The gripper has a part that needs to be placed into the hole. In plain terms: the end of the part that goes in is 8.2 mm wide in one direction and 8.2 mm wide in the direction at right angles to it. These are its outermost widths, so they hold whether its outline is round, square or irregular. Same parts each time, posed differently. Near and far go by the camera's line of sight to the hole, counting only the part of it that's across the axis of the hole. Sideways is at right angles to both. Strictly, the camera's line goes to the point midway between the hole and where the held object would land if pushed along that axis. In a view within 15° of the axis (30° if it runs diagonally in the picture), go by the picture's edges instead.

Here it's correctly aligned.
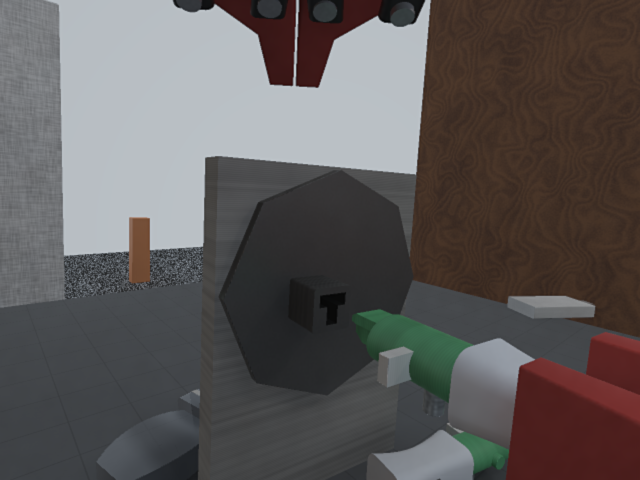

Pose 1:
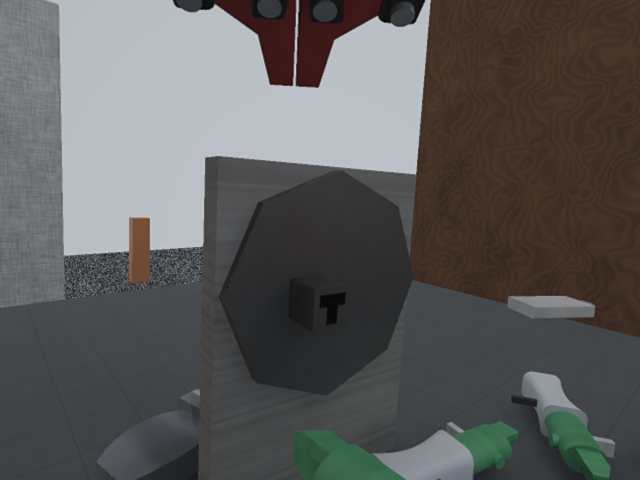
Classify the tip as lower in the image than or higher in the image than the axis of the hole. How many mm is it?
lower, 29.9 mm
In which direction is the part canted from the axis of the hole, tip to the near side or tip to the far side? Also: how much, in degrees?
near side, 7°

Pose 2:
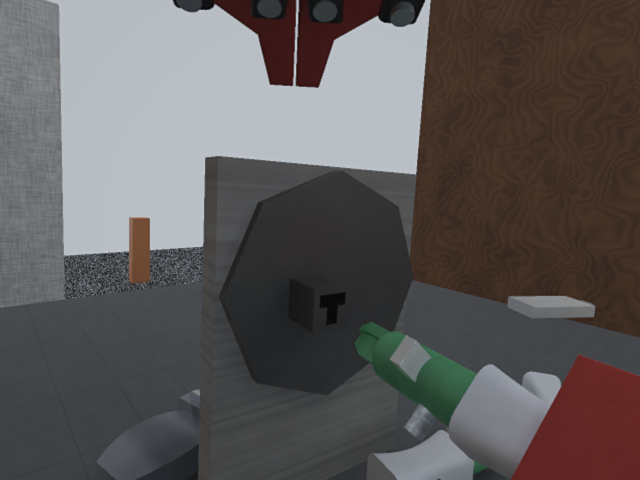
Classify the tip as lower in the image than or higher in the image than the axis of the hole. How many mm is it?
lower, 3.1 mm

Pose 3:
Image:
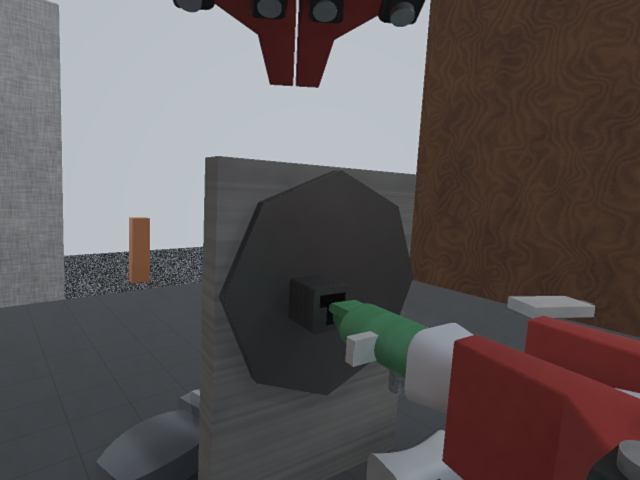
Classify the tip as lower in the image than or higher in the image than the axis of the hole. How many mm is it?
lower, 0.3 mm
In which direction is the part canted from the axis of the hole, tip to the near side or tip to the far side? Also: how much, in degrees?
0°

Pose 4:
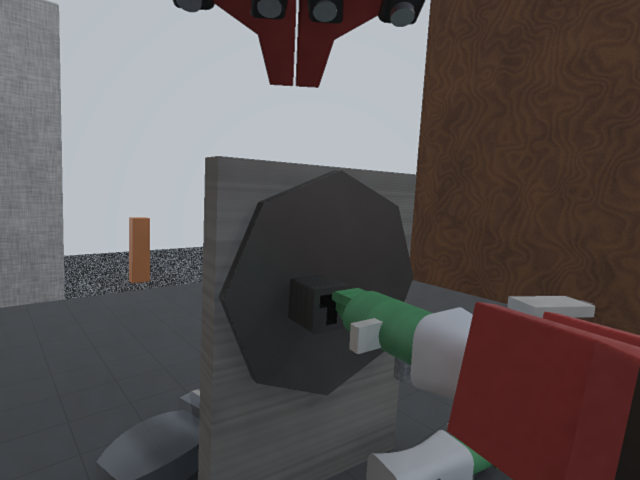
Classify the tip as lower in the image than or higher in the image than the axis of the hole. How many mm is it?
higher, 3.0 mm
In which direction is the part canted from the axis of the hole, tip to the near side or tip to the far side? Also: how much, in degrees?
0°

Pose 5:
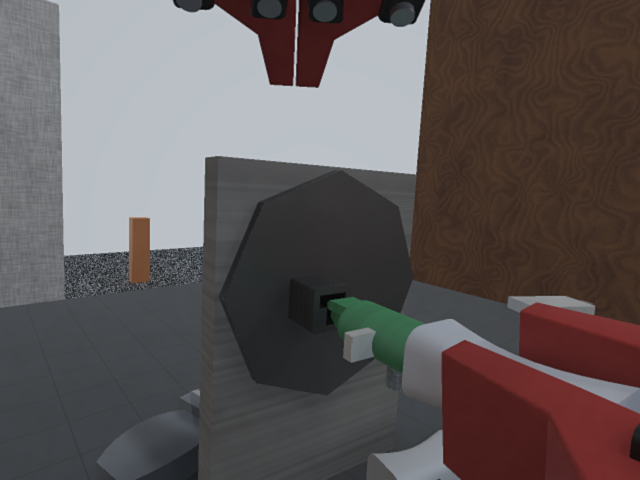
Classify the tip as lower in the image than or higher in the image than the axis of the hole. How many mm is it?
higher, 0.2 mm
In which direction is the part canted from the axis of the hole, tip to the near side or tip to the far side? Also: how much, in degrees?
0°

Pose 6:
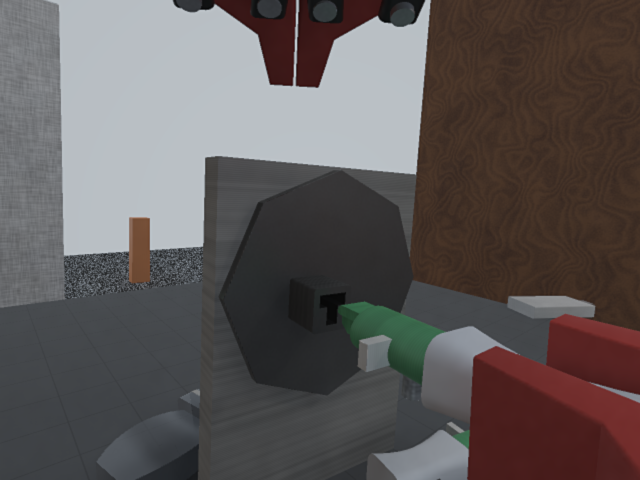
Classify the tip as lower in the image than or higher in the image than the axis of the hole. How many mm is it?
higher, 0.3 mm
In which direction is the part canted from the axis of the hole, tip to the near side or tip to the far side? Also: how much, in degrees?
0°

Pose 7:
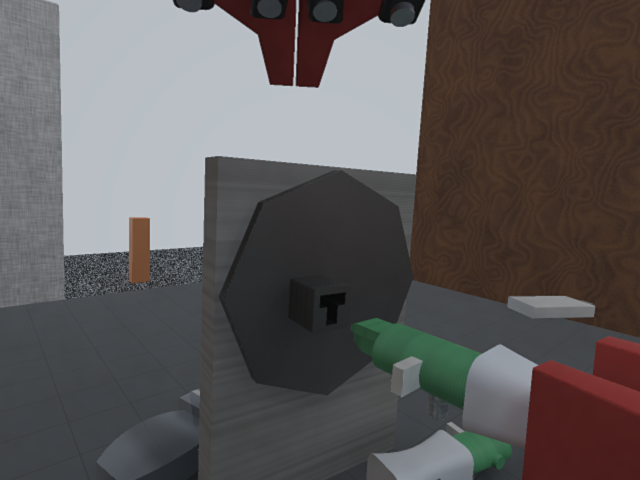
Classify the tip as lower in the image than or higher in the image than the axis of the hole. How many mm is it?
lower, 2.4 mm
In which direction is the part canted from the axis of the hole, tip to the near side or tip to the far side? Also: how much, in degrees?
near side, 8°
